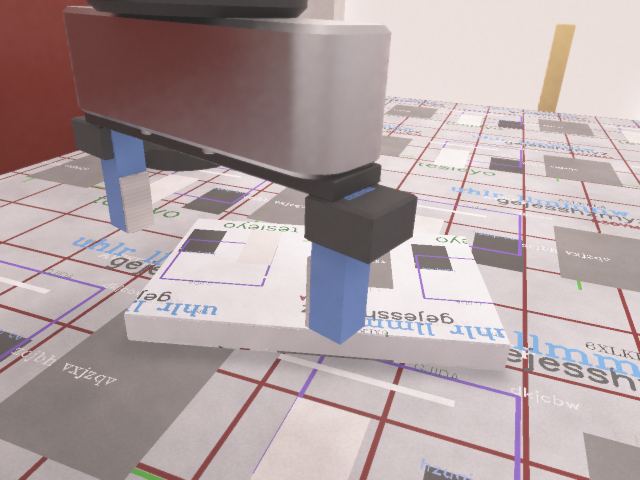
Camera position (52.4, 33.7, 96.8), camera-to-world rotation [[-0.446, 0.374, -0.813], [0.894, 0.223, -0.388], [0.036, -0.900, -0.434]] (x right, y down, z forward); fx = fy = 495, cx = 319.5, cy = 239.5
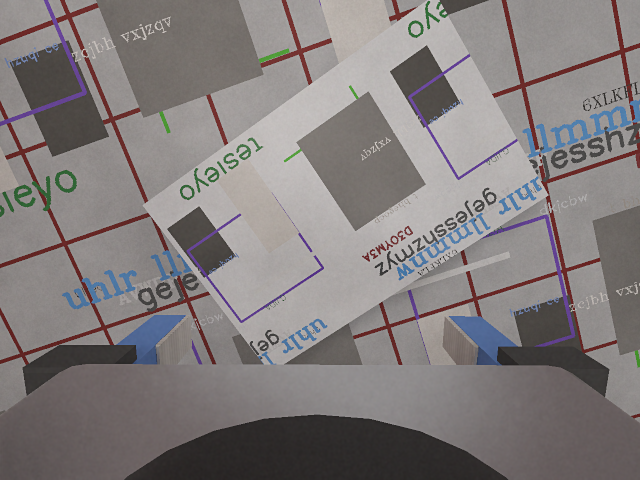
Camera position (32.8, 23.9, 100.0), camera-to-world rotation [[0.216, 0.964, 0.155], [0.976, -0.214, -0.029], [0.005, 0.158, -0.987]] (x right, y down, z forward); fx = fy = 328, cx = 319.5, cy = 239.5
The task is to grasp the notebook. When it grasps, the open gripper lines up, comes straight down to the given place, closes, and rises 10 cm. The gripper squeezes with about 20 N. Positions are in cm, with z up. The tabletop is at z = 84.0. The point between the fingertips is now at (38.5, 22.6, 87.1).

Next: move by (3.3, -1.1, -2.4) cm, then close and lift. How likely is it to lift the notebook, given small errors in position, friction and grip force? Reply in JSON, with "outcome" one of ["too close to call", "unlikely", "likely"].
{"outcome": "unlikely"}

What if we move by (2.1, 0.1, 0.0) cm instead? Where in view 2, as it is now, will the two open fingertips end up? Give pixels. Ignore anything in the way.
(206, 374) and (451, 375)

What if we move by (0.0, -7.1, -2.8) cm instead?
(77, 335) and (285, 336)

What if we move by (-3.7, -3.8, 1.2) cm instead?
(50, 274) and (337, 275)
